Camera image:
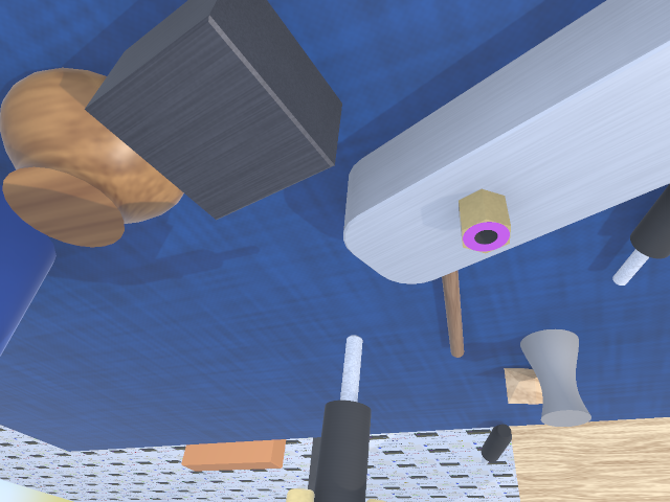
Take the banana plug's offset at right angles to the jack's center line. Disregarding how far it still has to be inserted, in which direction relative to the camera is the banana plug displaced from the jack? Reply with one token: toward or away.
away
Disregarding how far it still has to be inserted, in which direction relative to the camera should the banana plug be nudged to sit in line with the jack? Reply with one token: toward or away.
toward
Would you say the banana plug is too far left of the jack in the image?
Yes
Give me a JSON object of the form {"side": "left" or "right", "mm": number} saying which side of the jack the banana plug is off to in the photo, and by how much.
{"side": "left", "mm": 29.9}
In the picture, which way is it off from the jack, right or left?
left
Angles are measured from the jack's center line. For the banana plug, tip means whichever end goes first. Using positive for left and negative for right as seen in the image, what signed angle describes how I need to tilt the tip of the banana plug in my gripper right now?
2°
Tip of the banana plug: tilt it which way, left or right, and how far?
2° to the left
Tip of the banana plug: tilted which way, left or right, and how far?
2° to the right
